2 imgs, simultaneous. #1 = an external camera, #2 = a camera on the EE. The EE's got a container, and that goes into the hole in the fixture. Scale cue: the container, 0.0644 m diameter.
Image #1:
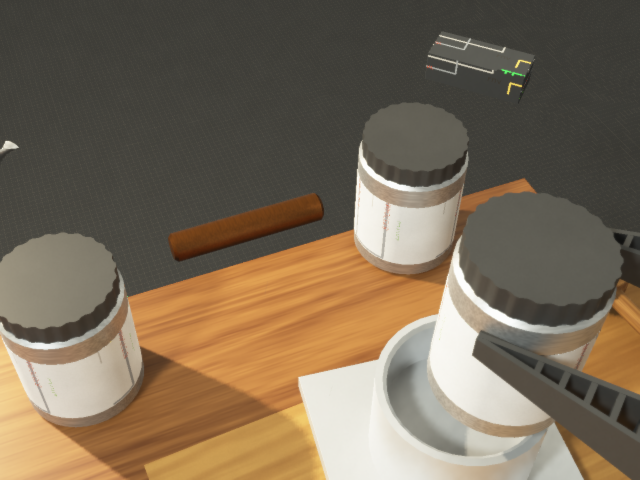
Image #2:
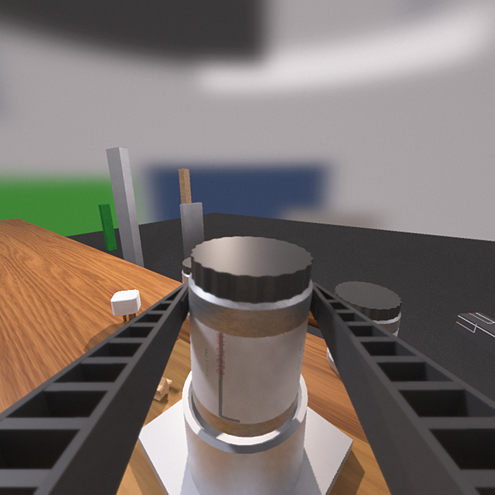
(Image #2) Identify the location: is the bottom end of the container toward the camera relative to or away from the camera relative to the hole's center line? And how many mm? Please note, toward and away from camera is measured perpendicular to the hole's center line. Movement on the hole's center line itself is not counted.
13 mm toward

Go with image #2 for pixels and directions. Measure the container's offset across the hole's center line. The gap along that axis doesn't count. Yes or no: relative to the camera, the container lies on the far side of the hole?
No

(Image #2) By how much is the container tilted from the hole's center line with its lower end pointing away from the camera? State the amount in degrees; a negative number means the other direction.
+1.2

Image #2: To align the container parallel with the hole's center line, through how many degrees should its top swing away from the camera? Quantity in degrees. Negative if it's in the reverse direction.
+1.2

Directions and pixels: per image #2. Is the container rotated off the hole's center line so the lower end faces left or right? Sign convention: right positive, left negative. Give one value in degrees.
-2.9
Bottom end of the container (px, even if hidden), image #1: (496, 378)
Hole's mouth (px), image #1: (464, 384)
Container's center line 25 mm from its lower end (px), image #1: (508, 345)
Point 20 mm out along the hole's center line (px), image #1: (470, 360)
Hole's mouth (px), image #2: (244, 385)
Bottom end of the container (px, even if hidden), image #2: (244, 384)
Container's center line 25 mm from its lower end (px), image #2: (246, 351)
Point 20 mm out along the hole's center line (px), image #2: (244, 361)
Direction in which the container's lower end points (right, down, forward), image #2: [-0.04, 0.95, 0.30]
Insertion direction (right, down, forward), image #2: [0.01, 0.96, 0.28]
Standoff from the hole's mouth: 15 mm
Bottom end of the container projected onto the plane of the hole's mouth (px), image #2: (245, 402)
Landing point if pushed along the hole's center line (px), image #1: (491, 396)

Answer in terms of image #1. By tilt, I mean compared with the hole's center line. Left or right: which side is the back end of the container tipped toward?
Right

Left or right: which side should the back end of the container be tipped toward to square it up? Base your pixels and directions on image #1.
Left
